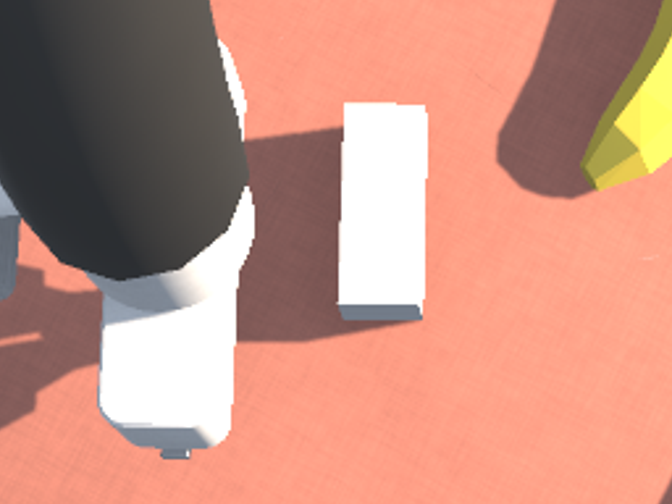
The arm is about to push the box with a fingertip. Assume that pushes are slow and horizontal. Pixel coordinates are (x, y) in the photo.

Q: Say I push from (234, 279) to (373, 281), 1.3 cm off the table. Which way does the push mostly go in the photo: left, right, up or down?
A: right

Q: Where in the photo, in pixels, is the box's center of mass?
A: (383, 212)

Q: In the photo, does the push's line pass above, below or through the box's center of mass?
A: Below it

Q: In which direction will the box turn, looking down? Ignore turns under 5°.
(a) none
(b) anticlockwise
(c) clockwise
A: b
